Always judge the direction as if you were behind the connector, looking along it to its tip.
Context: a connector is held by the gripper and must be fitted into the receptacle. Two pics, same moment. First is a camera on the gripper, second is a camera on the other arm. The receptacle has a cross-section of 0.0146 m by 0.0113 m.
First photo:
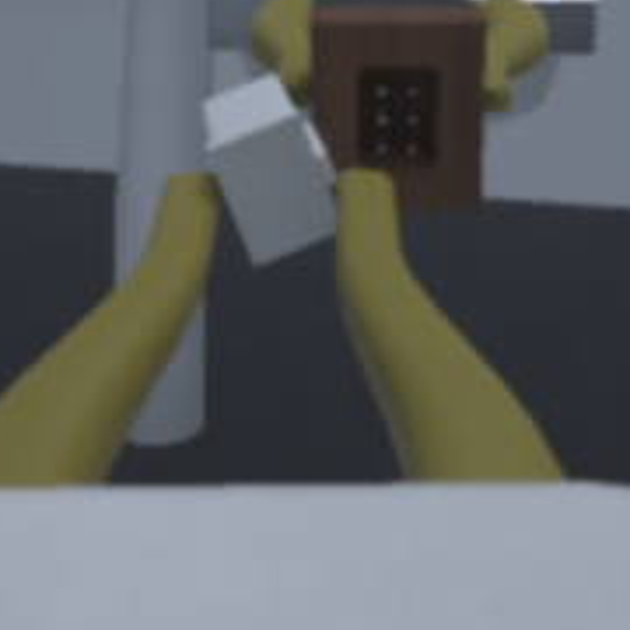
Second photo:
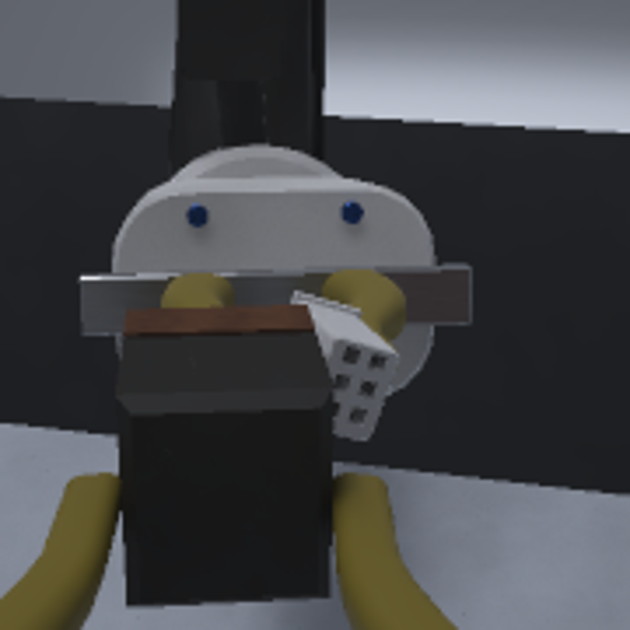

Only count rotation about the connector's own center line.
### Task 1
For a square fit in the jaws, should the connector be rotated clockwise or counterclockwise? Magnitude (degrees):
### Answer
20° clockwise
